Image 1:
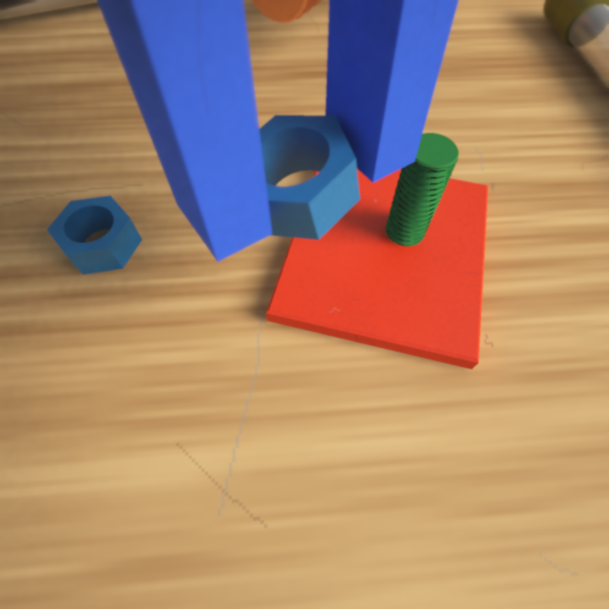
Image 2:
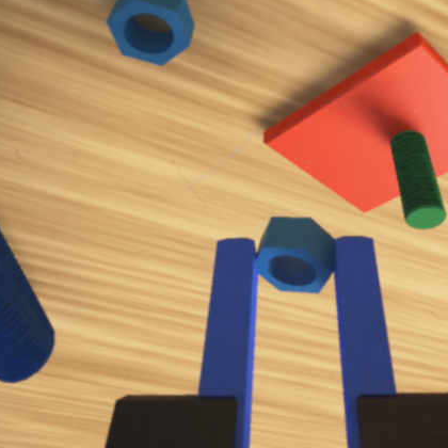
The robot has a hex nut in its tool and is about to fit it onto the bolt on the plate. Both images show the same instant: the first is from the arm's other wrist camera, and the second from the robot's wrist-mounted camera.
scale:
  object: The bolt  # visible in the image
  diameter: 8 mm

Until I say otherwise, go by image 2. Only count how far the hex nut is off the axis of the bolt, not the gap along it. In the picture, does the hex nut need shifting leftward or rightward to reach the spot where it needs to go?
It needs shifting rightward.
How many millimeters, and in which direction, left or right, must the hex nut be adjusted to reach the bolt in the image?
24 mm, right
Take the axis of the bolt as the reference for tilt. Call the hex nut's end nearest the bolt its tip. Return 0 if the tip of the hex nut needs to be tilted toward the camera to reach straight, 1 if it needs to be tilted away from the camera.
0
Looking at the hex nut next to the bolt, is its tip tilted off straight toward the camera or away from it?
Its tip is tilted off away from the camera.
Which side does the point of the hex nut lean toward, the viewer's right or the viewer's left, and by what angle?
The viewer's right, 10°
